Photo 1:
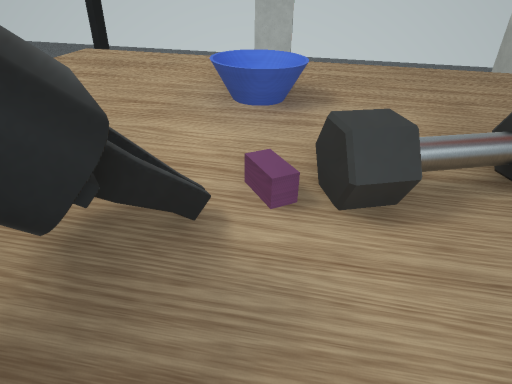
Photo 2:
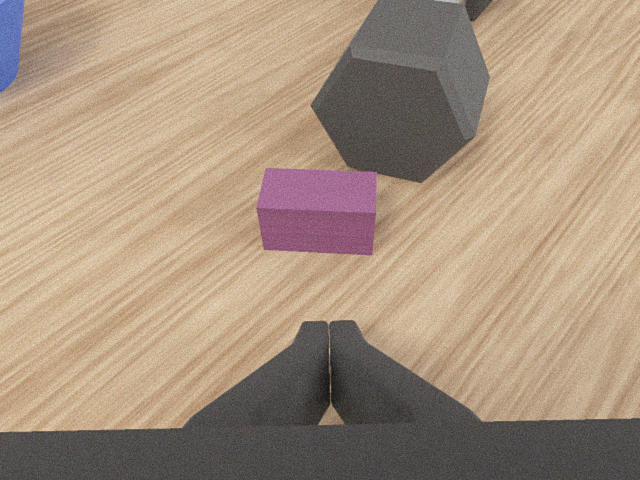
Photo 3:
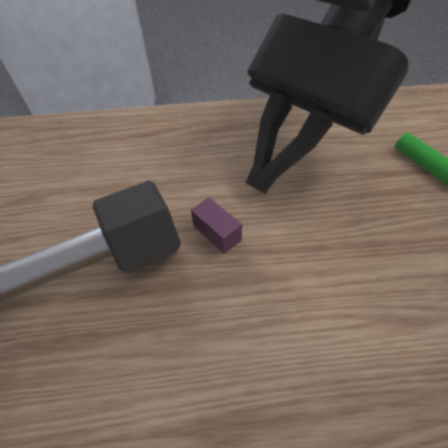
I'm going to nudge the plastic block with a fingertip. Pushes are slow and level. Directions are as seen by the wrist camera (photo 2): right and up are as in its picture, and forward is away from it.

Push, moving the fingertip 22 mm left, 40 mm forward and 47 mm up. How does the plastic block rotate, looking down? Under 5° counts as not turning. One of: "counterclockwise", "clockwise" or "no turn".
clockwise

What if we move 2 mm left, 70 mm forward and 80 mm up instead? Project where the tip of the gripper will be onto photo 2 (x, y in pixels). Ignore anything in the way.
(321, 133)

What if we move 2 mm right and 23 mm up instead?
(334, 272)

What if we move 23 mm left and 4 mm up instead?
(253, 336)
